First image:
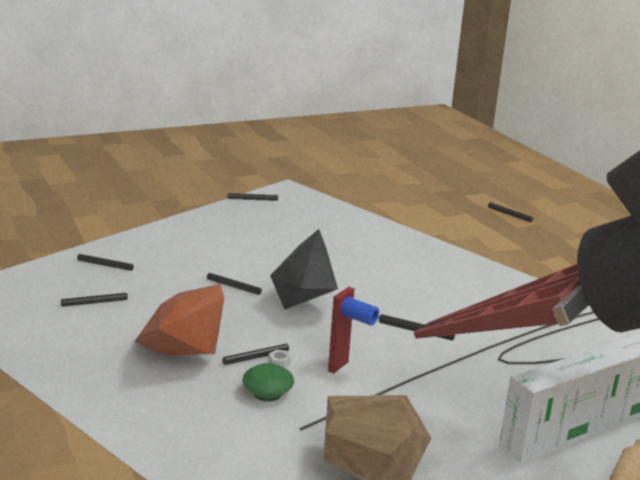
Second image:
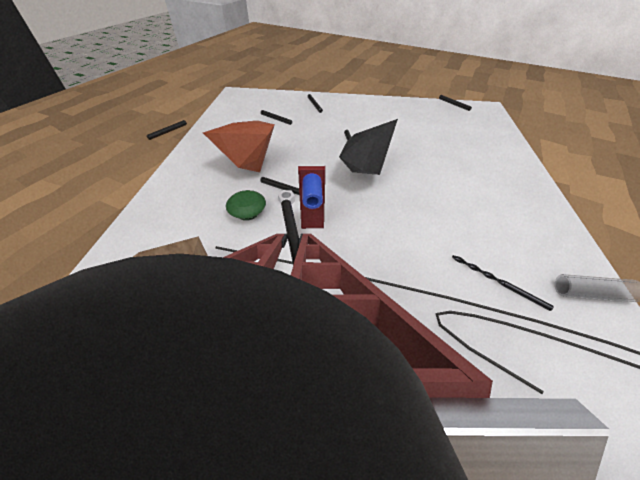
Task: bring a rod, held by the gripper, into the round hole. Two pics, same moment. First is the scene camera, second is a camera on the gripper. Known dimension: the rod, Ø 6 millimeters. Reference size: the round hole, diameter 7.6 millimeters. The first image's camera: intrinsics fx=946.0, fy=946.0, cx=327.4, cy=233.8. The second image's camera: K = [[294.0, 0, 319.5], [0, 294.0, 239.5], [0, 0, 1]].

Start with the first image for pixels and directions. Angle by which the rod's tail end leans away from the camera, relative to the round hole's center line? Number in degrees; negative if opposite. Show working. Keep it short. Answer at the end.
If it were straight, the rod would be seen about 66° from end-on
It's seen about 74° from end-on
Its tail end leans 74 - 66 = 8° further from the camera, so its tip points nearer to the camera
=> 8

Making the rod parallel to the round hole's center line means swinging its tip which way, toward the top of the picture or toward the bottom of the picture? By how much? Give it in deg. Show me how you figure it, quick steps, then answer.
Tip at (379, 318)
30 mm back along its center line: (426, 329)
If it were straight, that would be at (422, 334)
The difference has a component of 5.6 px toward the top of the picture
At about 1.68 px/mm, that's 5.6 / 1.68 = 3.3 mm
Its tail end leans asin(3.3 / 30) = 6° that way, so its tip points toward the bottom of the picture
=> up, 6°

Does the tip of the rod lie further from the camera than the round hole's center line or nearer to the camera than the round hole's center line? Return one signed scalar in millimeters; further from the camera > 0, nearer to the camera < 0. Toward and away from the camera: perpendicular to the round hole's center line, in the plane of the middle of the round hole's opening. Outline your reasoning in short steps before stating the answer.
The first image: tip at (379, 318), round hole at (374, 316)
The second image: tip at (285, 202), round hole at (312, 201)
Let g be the gap along the axis, d the offset away from the first image's camera, and s the offset downward in the first image
s ≈ -0.1 mm
In the first image it looks 3.1 mm out along the axis: 0.91 g + 0.42 d = 3.1
In the second image it looks -15.7 mm across the axis (right is positive): 0.84 d - 0.54 s = -15.7
Solving: g = 12.1 mm, d = -18.8 mm
=> -18.8

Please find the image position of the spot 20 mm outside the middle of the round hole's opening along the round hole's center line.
(402, 326)

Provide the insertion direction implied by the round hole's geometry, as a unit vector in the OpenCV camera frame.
[-0.83, -0.27, 0.48]

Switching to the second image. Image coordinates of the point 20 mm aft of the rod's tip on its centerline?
(290, 225)

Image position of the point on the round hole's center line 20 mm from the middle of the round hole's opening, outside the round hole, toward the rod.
(313, 223)

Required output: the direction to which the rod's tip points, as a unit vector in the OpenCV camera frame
[-0.21, -0.72, 0.67]

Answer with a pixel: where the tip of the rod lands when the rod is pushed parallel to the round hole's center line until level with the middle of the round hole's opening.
(286, 189)

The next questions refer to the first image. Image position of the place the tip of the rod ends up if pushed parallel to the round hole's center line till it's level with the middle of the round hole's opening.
(362, 312)

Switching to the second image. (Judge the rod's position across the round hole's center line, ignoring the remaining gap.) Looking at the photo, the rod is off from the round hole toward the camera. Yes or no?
Yes

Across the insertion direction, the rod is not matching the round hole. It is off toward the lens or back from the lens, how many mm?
Toward the lens, 9.2 mm.

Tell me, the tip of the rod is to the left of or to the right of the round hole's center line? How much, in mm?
left, 16.3 mm

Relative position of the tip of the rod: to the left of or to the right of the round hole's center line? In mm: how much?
left, 16.3 mm
